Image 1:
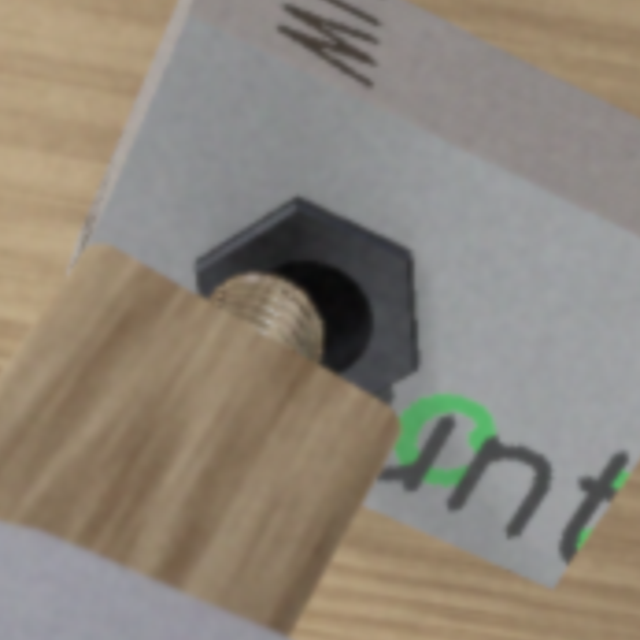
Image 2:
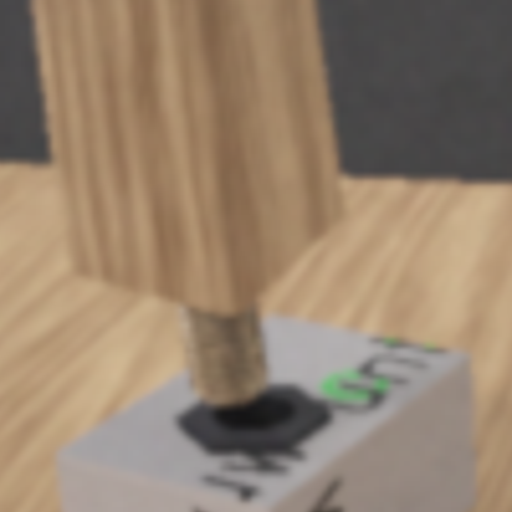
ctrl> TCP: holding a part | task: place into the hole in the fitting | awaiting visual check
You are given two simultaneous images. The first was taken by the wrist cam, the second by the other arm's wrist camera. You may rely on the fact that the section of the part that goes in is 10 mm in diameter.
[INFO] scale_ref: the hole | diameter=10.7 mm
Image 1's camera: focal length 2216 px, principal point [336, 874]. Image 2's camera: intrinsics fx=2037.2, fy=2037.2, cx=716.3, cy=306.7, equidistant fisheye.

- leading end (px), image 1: [264, 330]
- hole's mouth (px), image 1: [307, 321]
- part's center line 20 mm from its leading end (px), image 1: [186, 458]
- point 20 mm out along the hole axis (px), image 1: [288, 455]
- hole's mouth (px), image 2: [253, 412]
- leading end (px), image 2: [230, 382]
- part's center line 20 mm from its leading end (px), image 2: [208, 244]
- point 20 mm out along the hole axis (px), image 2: [242, 262]
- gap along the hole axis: 5.4 mm
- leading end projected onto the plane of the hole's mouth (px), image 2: [233, 422]
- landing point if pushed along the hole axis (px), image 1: [270, 296]

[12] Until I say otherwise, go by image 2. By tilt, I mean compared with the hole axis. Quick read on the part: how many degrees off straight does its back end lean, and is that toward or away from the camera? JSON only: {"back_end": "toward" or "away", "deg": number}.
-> {"back_end": "toward", "deg": 11}

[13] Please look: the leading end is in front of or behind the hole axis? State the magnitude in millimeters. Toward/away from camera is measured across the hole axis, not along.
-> 2.5 mm in front

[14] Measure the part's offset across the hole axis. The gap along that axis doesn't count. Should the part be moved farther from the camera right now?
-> Yes

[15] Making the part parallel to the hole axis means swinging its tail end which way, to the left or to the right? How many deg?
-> 4° right

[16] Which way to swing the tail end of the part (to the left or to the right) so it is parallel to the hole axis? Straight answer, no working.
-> right

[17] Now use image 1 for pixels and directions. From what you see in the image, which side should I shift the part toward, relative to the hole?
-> The right

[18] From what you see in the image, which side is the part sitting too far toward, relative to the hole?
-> The left
